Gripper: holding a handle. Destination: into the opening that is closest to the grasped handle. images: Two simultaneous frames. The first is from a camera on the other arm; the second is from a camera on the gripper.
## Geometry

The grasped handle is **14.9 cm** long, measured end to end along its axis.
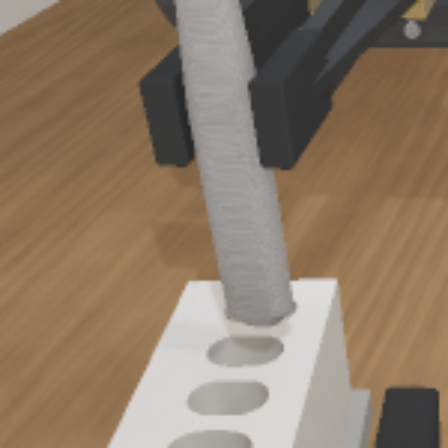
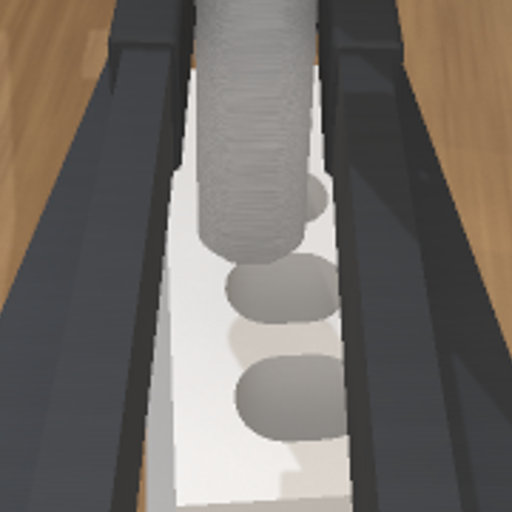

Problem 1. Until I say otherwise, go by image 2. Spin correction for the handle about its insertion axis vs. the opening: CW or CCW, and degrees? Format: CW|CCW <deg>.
CCW 6

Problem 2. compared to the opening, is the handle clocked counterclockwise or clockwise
clockwise

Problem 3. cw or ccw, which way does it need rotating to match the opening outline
ccw

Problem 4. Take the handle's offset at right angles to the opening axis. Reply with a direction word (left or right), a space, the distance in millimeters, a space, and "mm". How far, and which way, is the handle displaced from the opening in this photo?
left 6 mm
